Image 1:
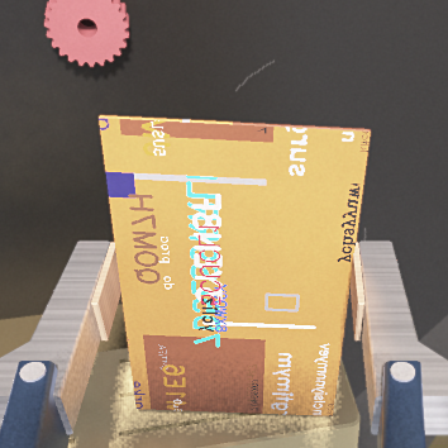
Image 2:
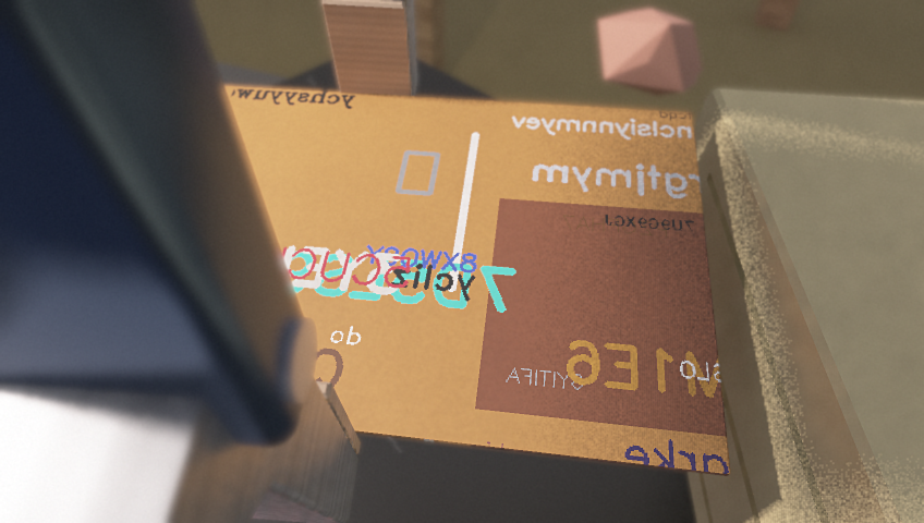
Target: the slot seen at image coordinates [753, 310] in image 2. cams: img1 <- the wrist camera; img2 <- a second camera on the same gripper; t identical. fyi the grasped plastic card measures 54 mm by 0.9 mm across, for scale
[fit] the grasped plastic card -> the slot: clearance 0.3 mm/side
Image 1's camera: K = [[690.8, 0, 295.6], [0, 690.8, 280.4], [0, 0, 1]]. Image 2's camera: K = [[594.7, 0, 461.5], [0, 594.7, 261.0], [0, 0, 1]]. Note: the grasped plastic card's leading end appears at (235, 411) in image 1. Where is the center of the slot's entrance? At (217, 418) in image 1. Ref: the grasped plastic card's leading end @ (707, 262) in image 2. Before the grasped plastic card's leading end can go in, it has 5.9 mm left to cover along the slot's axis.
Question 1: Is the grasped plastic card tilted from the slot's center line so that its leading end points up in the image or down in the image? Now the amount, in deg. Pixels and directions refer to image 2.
Down, 1°

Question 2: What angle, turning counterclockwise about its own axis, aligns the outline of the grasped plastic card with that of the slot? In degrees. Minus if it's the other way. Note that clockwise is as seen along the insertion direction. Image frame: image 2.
11

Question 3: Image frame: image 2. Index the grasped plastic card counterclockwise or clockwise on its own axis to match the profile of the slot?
Counterclockwise

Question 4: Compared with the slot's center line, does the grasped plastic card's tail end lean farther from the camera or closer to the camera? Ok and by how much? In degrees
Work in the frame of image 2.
Farther, 5°

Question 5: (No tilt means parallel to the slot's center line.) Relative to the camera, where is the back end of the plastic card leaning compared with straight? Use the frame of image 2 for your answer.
Away from the camera

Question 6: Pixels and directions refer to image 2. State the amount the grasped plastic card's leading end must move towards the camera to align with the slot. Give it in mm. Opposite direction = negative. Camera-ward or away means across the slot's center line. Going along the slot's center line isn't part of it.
1

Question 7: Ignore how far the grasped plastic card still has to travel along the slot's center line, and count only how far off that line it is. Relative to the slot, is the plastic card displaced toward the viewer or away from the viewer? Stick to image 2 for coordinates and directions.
Away from the viewer
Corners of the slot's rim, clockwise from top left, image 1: (122, 431), (308, 402), (309, 406), (122, 435)
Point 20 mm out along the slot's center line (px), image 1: (211, 371)
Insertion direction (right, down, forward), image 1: [0.00, 0.75, 0.66]
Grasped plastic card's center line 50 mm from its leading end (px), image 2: (336, 231)
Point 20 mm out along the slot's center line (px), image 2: (598, 299)
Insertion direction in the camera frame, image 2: [1.00, 0.07, -0.02]
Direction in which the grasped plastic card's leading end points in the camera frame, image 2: [0.99, 0.08, -0.10]
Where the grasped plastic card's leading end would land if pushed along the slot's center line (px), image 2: (753, 265)
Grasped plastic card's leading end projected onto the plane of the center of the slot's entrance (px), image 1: (236, 424)

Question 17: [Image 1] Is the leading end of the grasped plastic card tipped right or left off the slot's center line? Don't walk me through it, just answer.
Left

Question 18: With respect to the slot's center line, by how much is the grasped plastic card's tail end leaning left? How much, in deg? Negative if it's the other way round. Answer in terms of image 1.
-4
